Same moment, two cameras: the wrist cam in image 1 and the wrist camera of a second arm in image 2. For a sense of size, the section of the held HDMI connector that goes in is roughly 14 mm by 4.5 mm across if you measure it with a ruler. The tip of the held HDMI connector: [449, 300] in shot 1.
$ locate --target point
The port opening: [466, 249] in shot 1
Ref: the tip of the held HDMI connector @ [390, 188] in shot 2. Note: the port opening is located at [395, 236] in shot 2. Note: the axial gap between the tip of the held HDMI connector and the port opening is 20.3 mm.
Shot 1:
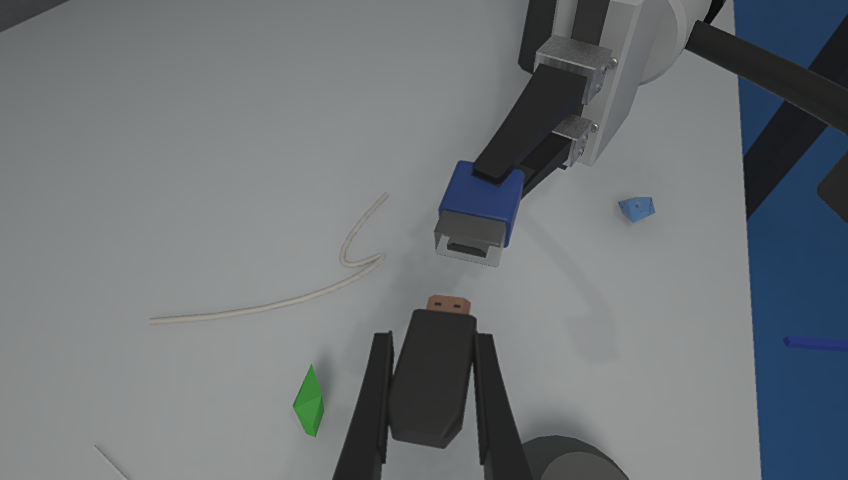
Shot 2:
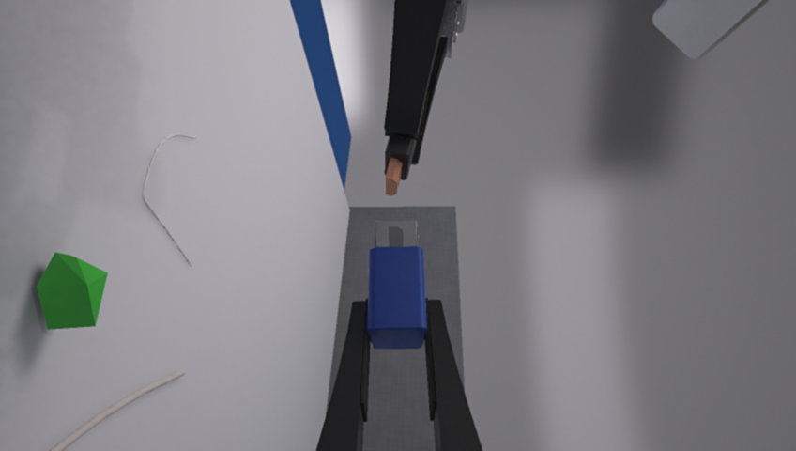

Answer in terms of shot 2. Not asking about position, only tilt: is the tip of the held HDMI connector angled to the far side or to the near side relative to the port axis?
far side

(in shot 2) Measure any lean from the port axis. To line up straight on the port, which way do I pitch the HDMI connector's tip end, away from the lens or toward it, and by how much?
Toward the lens, 7°

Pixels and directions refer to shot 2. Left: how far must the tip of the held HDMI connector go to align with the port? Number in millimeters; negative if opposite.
-1.7

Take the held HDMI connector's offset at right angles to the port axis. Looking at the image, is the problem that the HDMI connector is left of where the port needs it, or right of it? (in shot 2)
It's left of it.

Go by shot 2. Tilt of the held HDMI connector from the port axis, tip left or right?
left

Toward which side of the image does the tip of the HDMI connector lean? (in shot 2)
Left

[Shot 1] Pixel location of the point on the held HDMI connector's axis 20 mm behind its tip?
[438, 349]

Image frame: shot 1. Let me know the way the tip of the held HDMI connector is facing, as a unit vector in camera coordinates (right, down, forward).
[0.21, -0.61, 0.76]

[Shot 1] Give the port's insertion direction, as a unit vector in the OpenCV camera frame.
[0.32, -0.76, 0.56]

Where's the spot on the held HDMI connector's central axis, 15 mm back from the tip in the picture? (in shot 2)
[399, 154]

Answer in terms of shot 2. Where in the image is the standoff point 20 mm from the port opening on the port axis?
[395, 188]

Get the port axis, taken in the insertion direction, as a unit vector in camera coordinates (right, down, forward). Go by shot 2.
[0.02, 0.88, -0.47]

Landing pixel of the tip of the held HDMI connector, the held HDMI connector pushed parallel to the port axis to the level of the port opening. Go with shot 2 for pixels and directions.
[391, 236]

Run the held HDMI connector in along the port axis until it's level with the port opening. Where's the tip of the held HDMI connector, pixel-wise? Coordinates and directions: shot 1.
[465, 252]

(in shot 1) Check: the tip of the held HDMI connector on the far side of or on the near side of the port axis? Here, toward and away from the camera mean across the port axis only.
far side

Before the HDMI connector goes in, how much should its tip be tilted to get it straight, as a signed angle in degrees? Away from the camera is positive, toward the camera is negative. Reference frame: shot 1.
-15°

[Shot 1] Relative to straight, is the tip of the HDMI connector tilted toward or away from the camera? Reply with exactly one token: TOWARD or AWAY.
AWAY
